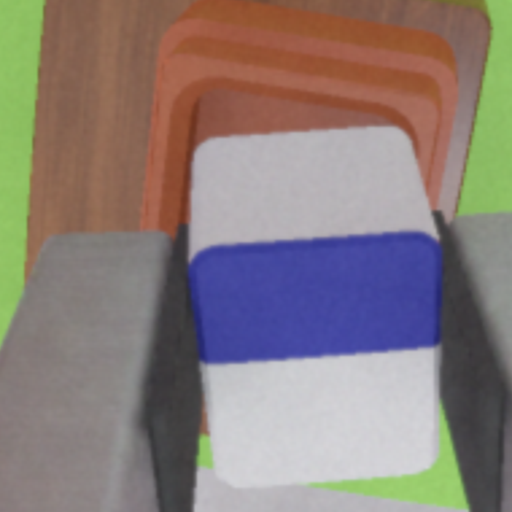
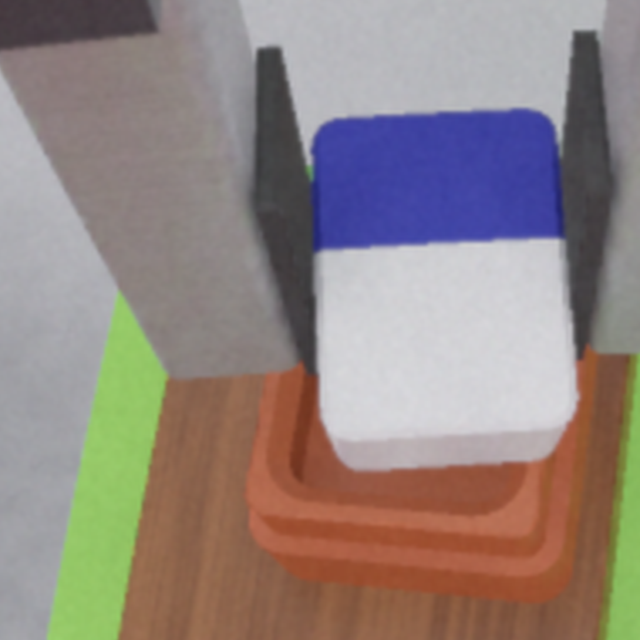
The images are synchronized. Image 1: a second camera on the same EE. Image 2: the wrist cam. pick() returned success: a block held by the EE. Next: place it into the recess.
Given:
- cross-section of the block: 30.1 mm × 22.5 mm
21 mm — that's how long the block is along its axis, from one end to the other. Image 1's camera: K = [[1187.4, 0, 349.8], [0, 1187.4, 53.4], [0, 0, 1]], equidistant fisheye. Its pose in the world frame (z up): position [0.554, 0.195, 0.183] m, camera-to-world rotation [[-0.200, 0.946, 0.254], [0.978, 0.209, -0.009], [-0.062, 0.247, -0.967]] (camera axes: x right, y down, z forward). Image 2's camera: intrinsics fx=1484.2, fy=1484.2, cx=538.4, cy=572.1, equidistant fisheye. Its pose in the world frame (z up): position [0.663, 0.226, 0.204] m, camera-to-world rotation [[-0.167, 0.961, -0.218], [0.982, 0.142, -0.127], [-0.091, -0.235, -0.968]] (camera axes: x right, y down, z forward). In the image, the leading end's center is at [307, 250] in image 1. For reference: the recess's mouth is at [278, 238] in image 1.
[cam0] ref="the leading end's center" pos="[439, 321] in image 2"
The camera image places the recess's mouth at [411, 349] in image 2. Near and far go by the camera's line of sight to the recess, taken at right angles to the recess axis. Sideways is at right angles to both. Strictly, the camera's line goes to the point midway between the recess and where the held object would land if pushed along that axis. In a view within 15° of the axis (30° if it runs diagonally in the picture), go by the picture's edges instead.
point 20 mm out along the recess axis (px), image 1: [254, 318]
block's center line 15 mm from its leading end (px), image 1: [317, 335]
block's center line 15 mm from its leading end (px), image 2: [440, 283]
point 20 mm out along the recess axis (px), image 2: [375, 268]
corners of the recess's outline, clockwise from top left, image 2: [328, 212], [540, 224], [503, 500], [279, 480]
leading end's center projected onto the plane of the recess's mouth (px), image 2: [447, 339]
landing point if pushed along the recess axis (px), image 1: [312, 232]
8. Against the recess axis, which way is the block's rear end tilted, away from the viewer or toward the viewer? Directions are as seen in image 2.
toward
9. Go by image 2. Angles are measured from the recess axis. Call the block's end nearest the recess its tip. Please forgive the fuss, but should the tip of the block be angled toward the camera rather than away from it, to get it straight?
Yes
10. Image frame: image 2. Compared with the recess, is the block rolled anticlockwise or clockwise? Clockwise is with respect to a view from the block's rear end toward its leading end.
anticlockwise
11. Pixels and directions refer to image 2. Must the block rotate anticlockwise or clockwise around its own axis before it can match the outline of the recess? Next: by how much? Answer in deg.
11° clockwise
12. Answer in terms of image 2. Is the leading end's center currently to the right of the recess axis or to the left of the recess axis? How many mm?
3.8 mm right
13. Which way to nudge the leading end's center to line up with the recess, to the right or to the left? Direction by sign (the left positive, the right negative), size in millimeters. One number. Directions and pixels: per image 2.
3.8
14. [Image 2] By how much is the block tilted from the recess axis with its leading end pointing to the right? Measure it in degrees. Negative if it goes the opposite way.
-5
